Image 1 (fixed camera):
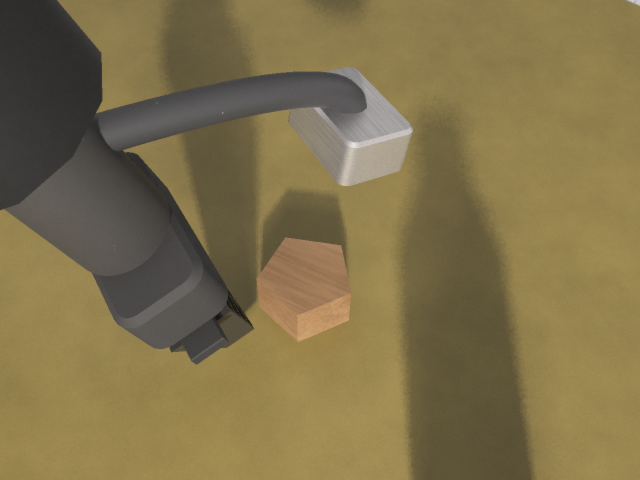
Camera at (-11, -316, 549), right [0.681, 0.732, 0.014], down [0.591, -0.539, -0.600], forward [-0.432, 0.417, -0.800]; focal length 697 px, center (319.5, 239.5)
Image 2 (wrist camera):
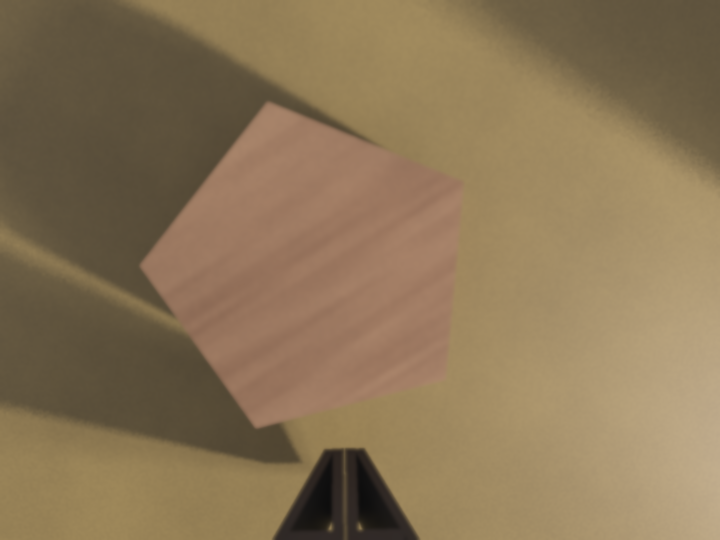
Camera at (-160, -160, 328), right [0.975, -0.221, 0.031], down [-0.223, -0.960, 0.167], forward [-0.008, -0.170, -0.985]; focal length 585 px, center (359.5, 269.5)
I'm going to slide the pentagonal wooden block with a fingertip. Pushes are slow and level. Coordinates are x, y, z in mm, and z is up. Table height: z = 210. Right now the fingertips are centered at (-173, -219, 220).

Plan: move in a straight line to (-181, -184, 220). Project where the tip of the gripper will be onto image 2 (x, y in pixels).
(258, 323)

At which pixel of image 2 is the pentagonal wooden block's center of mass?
(318, 261)

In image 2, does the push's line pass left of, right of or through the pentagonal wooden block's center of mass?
Left of it

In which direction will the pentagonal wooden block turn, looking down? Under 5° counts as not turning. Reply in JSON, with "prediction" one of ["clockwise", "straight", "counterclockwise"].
{"prediction": "clockwise"}
